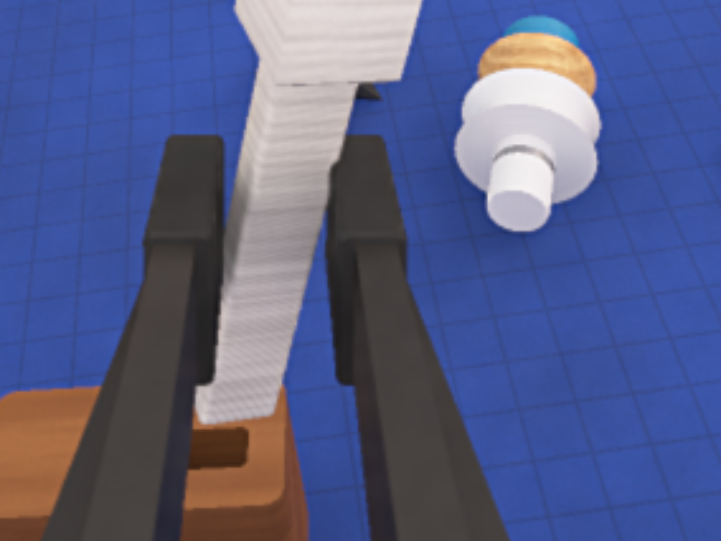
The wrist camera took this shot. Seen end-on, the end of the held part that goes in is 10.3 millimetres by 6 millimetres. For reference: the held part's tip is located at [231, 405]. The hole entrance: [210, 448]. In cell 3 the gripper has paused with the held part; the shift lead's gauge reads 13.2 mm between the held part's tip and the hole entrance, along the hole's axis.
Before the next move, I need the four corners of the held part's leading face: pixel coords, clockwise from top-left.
[194, 396], [258, 387], [269, 414], [203, 424]
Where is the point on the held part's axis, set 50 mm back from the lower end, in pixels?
[302, 98]
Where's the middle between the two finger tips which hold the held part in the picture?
[275, 199]
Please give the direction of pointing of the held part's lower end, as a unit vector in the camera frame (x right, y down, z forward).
[-0.18, 0.86, 0.48]
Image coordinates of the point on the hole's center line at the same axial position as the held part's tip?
[196, 390]
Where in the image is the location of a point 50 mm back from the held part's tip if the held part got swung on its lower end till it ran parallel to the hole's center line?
[167, 128]
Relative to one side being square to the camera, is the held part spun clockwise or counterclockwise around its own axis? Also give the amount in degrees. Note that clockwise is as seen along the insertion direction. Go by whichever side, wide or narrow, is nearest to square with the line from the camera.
counterclockwise, 27°
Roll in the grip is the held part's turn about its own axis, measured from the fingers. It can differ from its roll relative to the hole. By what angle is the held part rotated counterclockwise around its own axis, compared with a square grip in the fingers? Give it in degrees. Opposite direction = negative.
18
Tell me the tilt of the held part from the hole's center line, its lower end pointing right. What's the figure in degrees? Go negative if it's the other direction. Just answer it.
-18
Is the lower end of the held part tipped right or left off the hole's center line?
left
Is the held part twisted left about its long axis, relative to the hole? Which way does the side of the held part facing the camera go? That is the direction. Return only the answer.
no
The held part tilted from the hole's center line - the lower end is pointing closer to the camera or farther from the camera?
closer
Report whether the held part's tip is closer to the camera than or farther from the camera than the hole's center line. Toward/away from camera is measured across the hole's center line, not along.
closer
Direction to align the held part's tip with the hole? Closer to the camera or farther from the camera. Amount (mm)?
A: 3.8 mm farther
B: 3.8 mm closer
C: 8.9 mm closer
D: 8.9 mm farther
A
